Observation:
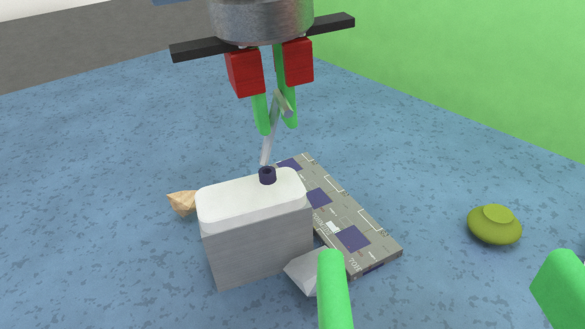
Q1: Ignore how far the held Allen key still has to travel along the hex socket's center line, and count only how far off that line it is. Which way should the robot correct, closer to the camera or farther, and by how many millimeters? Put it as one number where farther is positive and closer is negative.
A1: -3 mm
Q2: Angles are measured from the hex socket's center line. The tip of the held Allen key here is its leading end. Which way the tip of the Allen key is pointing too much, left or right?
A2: It points too much to the left.
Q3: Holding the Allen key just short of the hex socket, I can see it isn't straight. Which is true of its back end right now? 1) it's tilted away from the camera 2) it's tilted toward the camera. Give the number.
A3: 2
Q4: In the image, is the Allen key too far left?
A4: Yes
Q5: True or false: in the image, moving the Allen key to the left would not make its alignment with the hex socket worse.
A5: False
